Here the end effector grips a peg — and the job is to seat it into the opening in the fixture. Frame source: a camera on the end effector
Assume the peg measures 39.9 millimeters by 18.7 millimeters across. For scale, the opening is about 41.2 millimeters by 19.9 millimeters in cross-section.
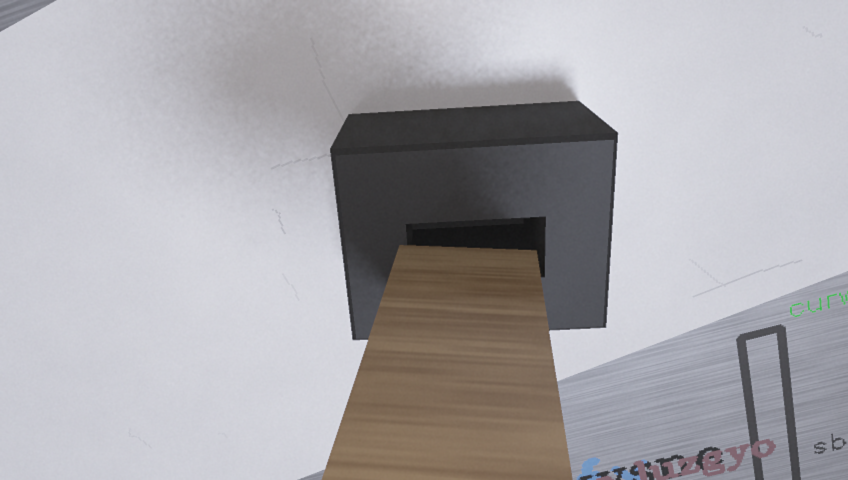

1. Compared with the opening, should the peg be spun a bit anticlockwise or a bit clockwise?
anticlockwise

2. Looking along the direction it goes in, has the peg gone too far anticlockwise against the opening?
No

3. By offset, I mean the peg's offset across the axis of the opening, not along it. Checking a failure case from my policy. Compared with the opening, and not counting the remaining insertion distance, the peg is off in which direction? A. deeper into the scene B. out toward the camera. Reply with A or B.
A

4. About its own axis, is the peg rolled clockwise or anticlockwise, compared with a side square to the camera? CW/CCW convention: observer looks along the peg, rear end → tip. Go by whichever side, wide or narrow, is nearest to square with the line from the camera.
anticlockwise

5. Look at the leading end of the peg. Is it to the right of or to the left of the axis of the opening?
left

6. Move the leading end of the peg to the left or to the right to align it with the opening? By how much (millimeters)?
right, 4.0 mm

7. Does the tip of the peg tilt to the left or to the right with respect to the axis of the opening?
right

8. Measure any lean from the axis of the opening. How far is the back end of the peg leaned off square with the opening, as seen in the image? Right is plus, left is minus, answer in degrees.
-6°
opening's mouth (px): (476, 251)
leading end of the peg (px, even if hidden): (466, 274)
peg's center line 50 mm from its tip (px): (458, 371)
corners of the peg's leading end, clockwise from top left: (404, 247), (531, 252), (528, 301), (404, 295)
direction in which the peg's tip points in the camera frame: [0.10, -0.39, 0.91]
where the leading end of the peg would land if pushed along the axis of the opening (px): (466, 270)
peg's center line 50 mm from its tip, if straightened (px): (480, 370)
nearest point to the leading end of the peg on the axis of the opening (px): (477, 255)
